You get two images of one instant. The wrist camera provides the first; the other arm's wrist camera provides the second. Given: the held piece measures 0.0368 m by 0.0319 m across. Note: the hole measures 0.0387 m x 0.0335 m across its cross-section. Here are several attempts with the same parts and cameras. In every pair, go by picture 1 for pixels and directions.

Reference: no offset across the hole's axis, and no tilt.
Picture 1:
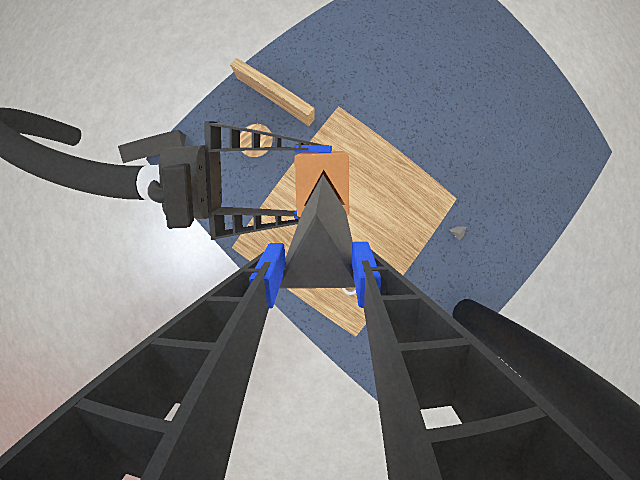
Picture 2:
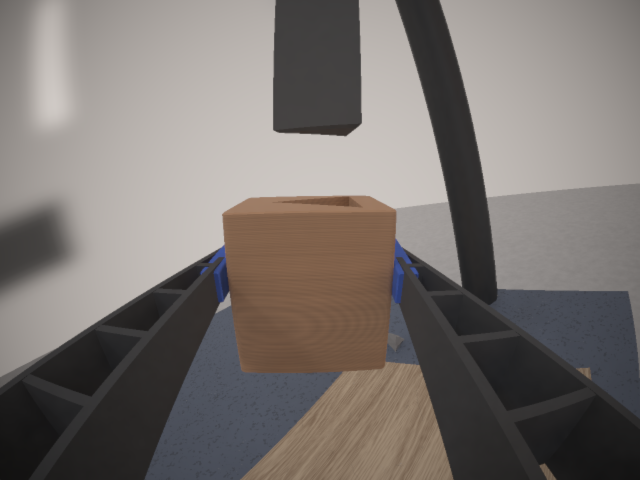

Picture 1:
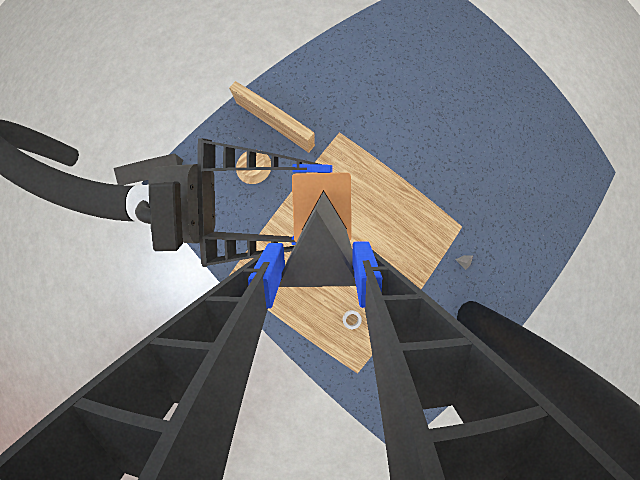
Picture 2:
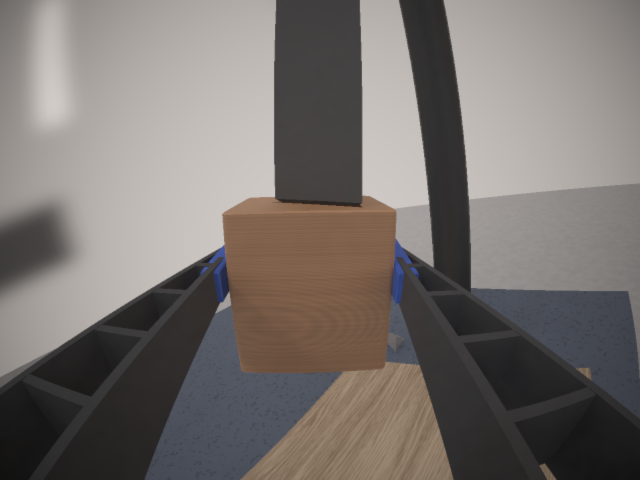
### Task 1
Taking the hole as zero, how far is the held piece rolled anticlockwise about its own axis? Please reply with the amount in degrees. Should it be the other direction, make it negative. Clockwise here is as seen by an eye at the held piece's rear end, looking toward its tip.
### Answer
0
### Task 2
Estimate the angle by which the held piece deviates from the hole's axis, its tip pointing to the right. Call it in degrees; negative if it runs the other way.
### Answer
0
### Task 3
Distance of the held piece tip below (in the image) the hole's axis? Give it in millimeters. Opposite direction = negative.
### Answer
+0.3
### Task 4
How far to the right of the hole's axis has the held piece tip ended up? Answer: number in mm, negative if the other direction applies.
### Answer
0.0
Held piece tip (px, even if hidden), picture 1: (324, 216)
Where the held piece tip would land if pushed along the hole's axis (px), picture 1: (324, 216)

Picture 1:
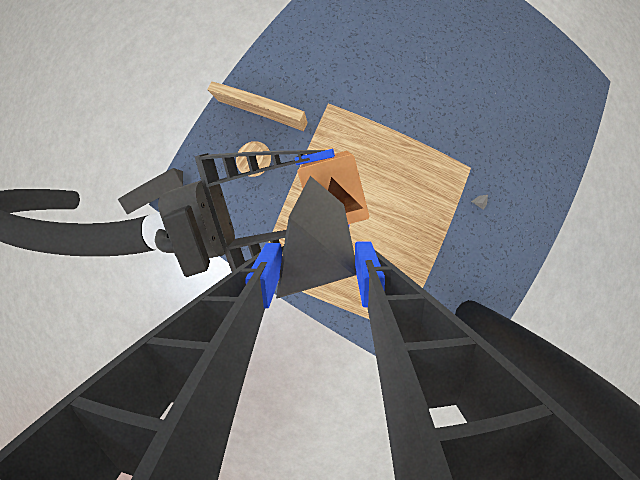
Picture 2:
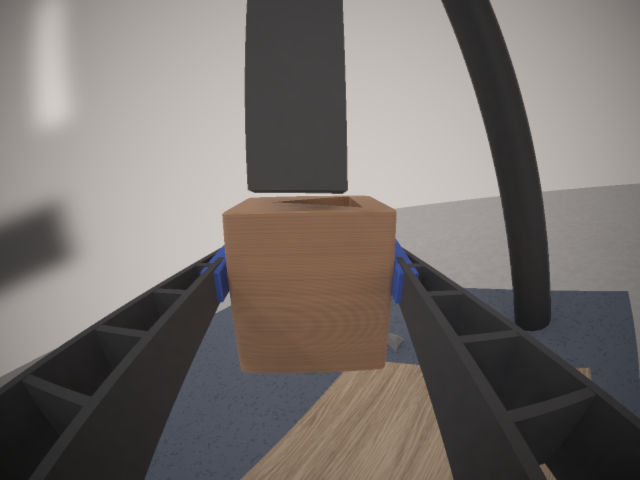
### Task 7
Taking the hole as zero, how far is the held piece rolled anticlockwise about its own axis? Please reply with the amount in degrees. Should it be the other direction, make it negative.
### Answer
+3
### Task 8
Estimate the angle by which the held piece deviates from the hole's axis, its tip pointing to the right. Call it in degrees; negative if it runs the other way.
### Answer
+1
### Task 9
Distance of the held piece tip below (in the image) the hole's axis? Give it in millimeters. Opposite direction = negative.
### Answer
-3.3
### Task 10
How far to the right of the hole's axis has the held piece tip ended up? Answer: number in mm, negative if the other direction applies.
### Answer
-16.4
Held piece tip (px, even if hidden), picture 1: (318, 199)
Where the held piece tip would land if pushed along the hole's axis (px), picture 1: (318, 198)

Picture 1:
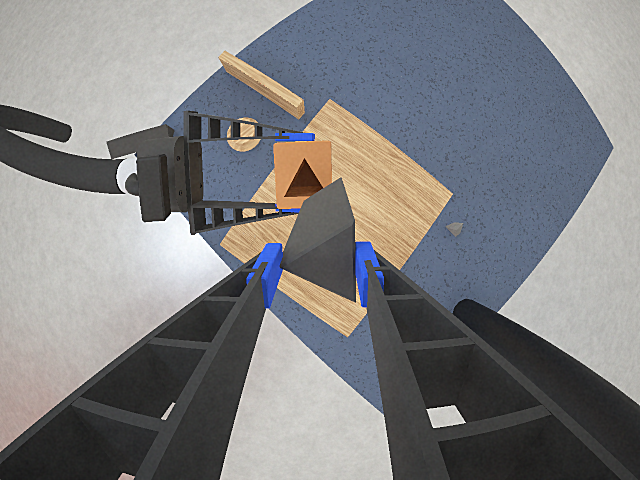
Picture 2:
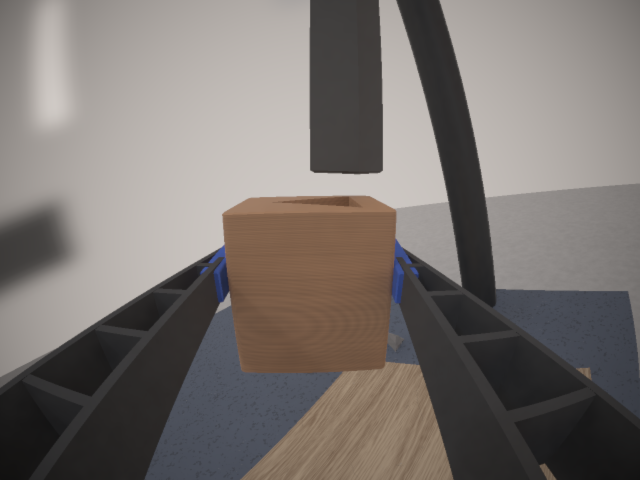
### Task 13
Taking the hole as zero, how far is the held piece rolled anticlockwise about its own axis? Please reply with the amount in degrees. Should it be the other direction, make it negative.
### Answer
-29
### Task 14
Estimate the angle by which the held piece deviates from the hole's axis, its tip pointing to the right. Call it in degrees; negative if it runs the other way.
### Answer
0
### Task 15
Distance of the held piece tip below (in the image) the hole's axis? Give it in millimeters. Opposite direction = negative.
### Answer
+11.5
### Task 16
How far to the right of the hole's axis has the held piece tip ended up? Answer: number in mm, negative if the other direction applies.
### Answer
+20.6
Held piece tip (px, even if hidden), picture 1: (329, 199)
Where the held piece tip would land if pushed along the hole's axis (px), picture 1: (329, 196)

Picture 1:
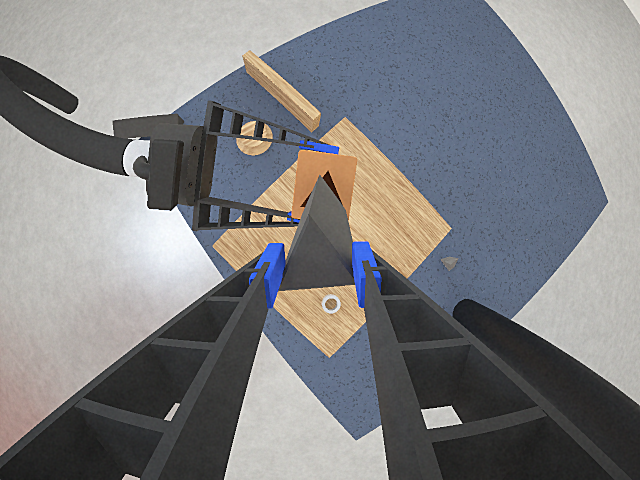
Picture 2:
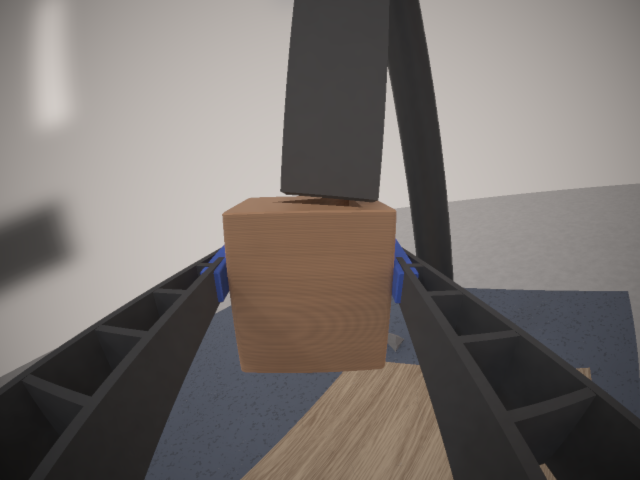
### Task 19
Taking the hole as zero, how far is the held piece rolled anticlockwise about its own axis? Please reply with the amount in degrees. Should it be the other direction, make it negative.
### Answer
+13
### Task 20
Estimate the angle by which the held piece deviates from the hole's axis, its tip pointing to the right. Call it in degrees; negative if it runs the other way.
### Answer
+1
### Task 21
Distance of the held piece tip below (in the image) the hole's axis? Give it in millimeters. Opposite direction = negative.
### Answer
+2.1
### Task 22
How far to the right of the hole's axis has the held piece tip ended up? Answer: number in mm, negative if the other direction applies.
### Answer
-1.9
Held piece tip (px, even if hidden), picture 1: (322, 199)
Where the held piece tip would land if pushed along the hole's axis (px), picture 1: (322, 198)
